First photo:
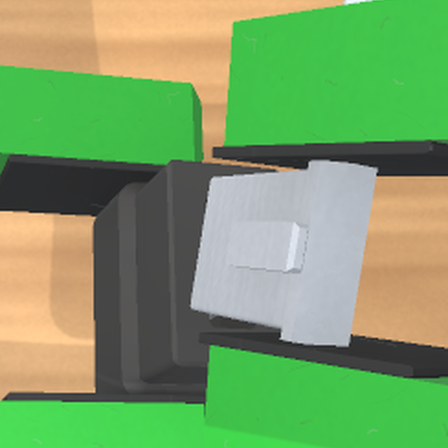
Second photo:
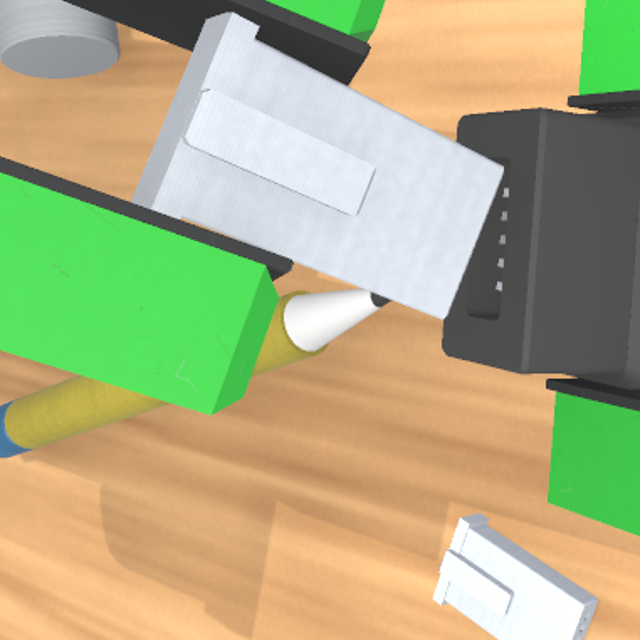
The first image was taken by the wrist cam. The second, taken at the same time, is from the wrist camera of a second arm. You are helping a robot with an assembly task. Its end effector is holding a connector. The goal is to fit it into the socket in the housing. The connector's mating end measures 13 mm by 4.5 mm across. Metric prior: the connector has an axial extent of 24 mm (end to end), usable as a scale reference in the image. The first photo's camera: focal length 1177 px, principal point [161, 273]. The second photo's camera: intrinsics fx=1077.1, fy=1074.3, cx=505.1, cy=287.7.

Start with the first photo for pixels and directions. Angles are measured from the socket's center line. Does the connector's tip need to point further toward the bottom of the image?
Yes

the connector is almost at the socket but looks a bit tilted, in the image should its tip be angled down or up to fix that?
its tip should be angled down.

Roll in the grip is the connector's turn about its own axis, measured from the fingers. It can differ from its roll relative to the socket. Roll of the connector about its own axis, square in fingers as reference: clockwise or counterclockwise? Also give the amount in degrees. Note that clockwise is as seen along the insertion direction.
Clockwise, 6°

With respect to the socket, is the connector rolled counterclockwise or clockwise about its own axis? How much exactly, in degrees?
Clockwise, 6°

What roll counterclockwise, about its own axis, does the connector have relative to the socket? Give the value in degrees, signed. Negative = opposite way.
-6

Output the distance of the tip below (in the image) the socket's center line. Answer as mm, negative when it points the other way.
0
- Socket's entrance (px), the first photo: [230, 262]
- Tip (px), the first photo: [220, 246]
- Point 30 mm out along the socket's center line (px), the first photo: [376, 164]
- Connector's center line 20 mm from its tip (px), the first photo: [309, 252]
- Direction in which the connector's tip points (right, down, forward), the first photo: [-0.32, -0.05, 0.95]
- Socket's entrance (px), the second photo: [487, 238]
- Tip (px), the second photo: [463, 240]
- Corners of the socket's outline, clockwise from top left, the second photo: [476, 158], [511, 156], [499, 322], [465, 315]
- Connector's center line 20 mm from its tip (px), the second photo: [239, 139]
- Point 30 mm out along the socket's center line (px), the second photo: [125, 211]
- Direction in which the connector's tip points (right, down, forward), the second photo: [0.75, 0.33, 0.57]
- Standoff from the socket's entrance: 4 mm
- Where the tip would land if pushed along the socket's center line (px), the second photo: [507, 243]
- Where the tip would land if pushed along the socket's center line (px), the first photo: [204, 257]
